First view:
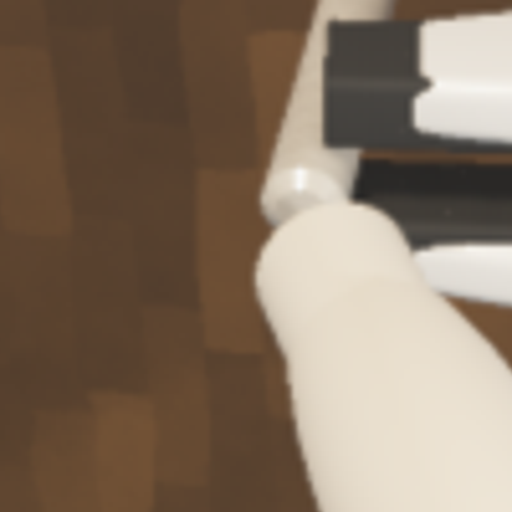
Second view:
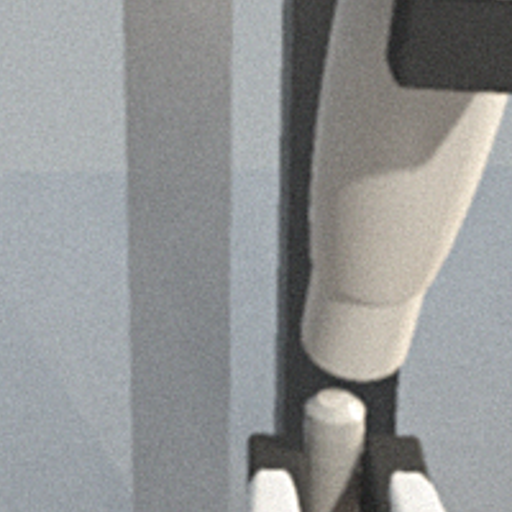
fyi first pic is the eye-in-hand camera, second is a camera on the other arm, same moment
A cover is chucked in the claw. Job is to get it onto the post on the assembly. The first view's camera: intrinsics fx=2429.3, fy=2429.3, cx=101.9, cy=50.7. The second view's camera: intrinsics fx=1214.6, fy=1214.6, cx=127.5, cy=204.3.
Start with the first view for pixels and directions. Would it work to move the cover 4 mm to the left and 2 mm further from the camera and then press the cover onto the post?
Not yet. Tilt the cover's tail end 21 deg to the left and 8 deg further from the camera, pivoting on its leading end. Then make that move, and slide it straight on.
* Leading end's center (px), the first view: (332, 270)
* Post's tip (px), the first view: (301, 212)
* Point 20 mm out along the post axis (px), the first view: (270, 328)
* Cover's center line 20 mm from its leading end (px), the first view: (389, 383)
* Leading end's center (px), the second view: (353, 340)
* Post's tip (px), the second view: (335, 399)
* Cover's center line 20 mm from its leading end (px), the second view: (377, 237)
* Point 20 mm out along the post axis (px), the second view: (342, 273)
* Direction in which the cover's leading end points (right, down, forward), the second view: [-0.03, 0.74, 0.68]
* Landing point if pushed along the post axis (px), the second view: (349, 415)
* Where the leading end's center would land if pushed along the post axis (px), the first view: (348, 203)
